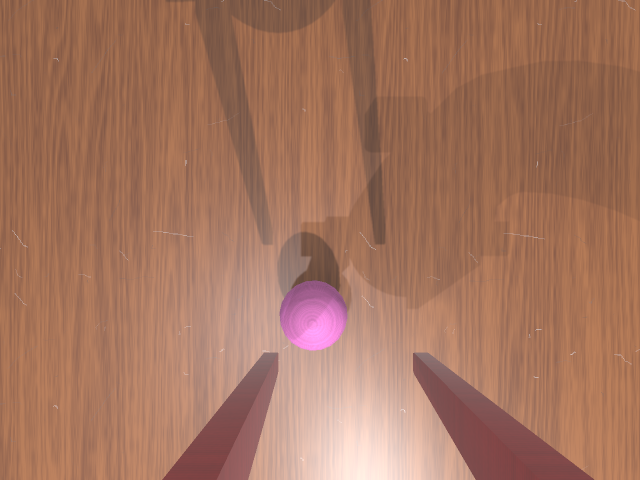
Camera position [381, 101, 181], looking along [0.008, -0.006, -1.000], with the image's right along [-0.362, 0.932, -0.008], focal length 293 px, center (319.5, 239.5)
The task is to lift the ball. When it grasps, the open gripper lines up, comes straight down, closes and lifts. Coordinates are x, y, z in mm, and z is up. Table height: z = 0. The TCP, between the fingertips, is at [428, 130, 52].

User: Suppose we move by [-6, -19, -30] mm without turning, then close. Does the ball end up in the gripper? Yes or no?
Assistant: Yes
